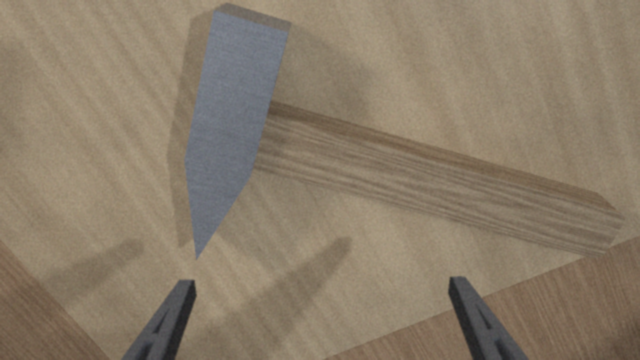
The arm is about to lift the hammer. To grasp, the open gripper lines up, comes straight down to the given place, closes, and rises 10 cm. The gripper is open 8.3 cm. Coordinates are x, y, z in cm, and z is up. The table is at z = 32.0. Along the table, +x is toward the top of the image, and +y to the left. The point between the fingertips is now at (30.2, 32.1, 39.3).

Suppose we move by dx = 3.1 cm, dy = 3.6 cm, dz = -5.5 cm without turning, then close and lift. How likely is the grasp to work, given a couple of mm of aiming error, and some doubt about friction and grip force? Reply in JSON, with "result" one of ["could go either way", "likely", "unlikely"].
{"result": "could go either way"}

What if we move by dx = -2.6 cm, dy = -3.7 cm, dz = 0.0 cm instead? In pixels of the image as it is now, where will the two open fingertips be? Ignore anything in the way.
(308, 348) and (545, 345)

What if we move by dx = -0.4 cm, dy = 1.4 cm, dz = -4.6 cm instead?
(188, 226) and (388, 224)

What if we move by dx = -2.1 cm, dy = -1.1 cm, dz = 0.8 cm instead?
(229, 355) and (479, 352)

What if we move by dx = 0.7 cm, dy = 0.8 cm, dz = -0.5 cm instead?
(173, 260) and (424, 257)

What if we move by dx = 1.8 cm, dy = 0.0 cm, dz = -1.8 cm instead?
(202, 212) and (441, 210)

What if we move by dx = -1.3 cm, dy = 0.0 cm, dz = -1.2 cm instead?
(207, 296) and (436, 293)

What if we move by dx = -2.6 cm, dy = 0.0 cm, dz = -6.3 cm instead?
(231, 249) and (410, 247)

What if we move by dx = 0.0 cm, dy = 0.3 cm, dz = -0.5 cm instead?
(190, 278) and (436, 275)
